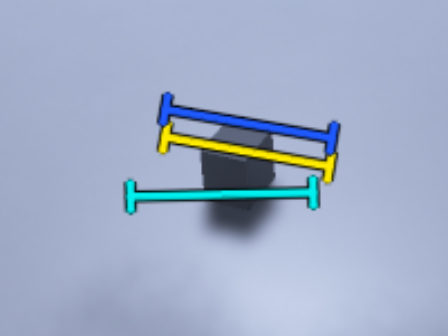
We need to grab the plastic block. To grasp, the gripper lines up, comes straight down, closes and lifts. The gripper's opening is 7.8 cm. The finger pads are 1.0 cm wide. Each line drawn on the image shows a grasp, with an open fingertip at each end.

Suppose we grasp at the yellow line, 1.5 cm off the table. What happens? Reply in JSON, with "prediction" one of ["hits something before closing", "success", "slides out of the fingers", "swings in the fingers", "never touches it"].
{"prediction": "success"}
